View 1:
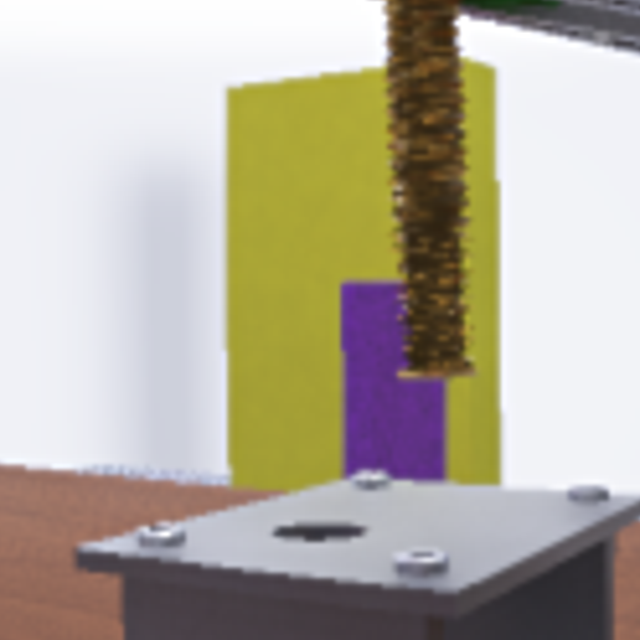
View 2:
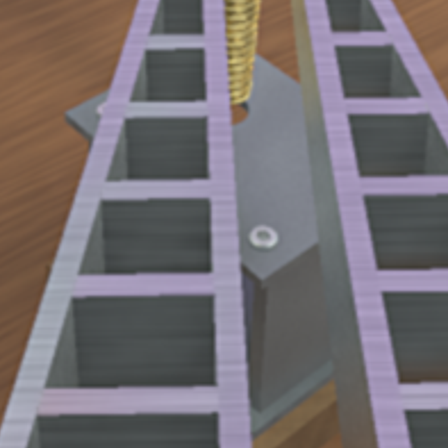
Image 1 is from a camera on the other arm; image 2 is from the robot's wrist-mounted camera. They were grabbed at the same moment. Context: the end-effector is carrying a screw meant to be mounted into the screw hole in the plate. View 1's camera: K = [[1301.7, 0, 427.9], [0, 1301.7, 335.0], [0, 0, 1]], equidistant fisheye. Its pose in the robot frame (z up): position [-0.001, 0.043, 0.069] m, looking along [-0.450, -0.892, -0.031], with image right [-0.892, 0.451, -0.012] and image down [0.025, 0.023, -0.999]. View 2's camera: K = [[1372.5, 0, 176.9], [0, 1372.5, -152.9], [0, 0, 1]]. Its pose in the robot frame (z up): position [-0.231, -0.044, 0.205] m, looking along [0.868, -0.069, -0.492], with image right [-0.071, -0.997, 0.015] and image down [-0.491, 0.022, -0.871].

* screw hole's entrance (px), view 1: [319, 531]
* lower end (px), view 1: [437, 377]
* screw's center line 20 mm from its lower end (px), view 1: [428, 166]
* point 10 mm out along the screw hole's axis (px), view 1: [317, 424]
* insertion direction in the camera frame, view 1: [0.01, 1.00, 0.03]
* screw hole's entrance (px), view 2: [223, 109]
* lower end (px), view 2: [227, 90]
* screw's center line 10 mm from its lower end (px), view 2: [231, 41]
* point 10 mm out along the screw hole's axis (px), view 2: [225, 63]
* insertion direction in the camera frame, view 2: [-0.01, 0.87, 0.49]
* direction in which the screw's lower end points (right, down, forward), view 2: [-0.05, 0.88, 0.47]
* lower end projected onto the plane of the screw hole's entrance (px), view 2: [224, 155]
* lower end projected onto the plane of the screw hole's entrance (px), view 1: [439, 522]
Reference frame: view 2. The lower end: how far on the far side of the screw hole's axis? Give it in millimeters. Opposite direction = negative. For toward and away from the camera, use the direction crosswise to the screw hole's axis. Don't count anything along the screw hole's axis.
-12
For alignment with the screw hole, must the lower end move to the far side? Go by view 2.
yes
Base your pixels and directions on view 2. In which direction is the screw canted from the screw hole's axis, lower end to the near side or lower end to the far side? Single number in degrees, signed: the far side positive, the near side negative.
-1
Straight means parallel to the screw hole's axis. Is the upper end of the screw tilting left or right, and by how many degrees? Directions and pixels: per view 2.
Right, 2 degrees
